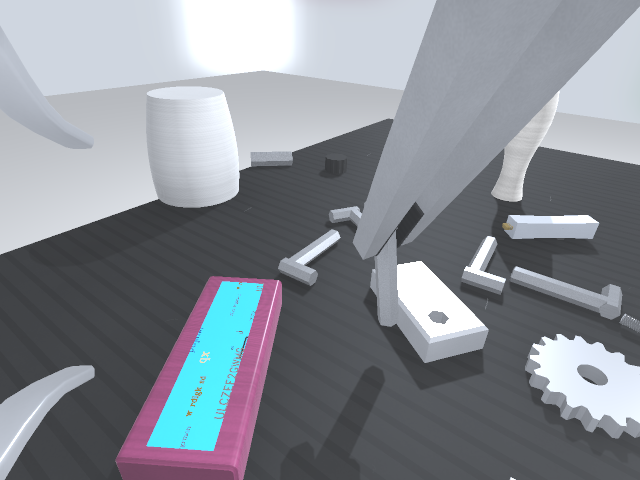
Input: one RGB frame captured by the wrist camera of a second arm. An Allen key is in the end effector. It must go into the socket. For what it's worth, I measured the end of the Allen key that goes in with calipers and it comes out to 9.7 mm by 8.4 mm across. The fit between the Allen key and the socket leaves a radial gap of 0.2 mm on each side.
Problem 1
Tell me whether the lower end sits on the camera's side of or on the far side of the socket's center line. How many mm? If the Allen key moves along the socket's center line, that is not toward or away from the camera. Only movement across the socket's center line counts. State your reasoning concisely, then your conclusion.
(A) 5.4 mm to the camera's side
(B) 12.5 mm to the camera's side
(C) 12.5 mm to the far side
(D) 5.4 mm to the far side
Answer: Lower end at (388, 321), socket at (438, 317)
Gap along the axis ≈ 0.8 mm
Pushed straight in, it lands at (388, 322)
Its miss has a component of 17.2 px towards the camera
Scale that way ≈ 1.38 px/mm
Offset = 17.2 / 1.38 = 12.5 mm
Answer: B
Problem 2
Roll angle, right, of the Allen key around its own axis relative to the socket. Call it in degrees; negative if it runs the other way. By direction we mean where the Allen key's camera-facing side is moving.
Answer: -11
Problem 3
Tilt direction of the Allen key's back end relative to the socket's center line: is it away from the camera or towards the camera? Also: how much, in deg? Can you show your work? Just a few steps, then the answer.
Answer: Lower end at (388, 321)
30 mm back along its center line: (385, 263)
If it were straight, that would be at (396, 267)
The difference has a component of 2.2 px away from the camera
At about 1.28 px/mm, that's 2.2 / 1.28 = 1.7 mm
Its back end leans asin(1.7 / 30) = 3° that way, so its lower end points towards the camera
Answer: Away, 3°
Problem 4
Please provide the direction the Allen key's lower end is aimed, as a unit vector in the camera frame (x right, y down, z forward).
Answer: [0.10, 0.91, 0.40]
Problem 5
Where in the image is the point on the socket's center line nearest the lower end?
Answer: (438, 315)
